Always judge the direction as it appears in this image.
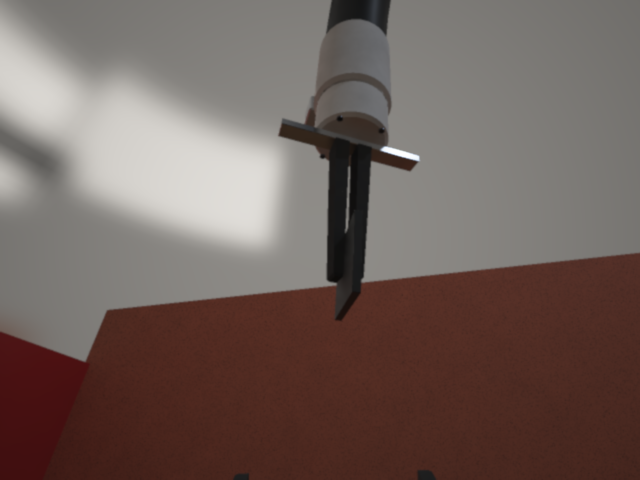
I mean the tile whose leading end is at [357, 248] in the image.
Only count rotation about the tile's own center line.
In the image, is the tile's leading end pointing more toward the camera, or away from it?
toward
